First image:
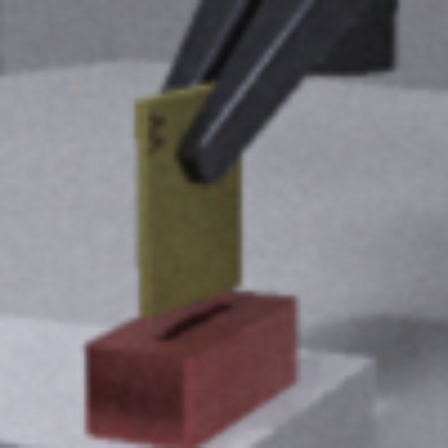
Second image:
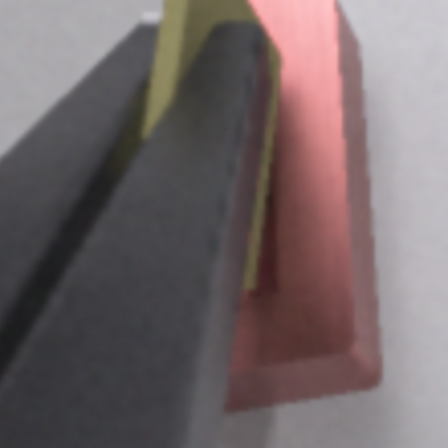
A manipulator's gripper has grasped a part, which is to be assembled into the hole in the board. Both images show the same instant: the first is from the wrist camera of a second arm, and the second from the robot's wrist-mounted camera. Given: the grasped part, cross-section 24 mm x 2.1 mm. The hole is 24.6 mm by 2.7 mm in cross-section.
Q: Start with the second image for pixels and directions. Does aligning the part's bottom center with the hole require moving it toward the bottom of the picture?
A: no

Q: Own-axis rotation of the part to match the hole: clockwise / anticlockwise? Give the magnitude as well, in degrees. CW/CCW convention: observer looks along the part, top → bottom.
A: 10 deg anticlockwise

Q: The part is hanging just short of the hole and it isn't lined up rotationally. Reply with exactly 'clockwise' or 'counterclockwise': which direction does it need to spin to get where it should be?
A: counterclockwise
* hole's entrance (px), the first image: (194, 320)
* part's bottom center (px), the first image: (192, 301)
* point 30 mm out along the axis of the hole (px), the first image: (192, 122)
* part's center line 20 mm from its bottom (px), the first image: (190, 170)
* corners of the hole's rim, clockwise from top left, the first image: (149, 338), (221, 301), (236, 302), (166, 340)
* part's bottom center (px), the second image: (258, 170)
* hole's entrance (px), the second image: (256, 173)
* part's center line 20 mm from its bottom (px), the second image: (205, 95)
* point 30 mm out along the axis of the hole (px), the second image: (173, 56)
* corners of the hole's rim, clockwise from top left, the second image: (238, 62), (264, 58), (275, 289), (247, 293)
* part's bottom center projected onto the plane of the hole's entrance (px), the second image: (265, 180)
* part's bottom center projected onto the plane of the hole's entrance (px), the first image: (192, 318)
